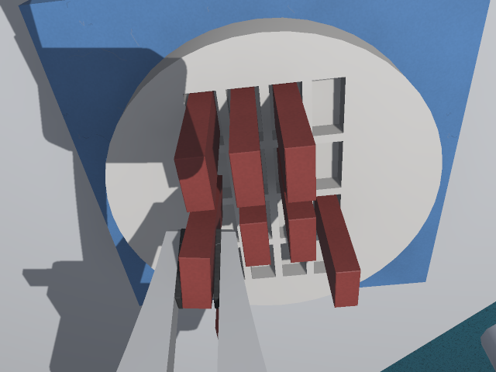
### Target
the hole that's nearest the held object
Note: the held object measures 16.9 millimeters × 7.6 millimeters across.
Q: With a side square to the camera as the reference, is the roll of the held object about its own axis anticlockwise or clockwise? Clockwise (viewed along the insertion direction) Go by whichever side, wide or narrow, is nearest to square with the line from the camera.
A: Anticlockwise
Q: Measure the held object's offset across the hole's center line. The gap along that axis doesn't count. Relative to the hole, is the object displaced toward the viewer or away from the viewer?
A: Away from the viewer
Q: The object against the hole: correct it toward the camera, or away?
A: toward the camera
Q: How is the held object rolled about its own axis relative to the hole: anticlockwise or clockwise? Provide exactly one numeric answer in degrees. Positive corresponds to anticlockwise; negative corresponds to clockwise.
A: -7
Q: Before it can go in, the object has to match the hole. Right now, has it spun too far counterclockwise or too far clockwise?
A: clockwise
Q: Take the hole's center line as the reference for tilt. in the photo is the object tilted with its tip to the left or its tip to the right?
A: right
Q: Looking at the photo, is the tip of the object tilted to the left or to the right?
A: To the right.
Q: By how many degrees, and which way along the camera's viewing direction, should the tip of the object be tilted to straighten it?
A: 6° toward the camera
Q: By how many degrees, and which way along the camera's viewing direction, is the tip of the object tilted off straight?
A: 6° away from the camera
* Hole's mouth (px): (214, 177)
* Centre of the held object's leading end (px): (211, 196)
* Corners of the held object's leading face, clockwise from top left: (199, 174), (222, 174), (222, 217), (201, 216)
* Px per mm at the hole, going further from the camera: 2.3
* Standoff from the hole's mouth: 9.3 mm
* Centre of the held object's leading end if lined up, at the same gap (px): (213, 192)
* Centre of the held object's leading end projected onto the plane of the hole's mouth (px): (212, 180)
